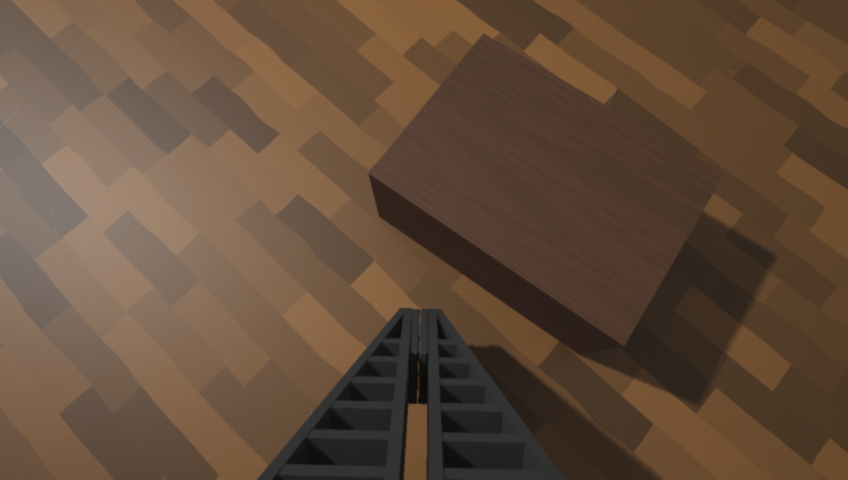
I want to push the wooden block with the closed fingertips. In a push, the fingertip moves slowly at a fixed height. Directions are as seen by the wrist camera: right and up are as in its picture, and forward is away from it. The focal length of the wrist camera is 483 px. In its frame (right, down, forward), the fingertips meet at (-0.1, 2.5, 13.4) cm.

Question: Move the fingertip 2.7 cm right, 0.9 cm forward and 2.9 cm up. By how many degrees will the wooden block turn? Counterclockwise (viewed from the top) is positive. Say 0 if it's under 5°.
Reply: 0

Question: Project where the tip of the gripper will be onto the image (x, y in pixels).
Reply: (509, 226)
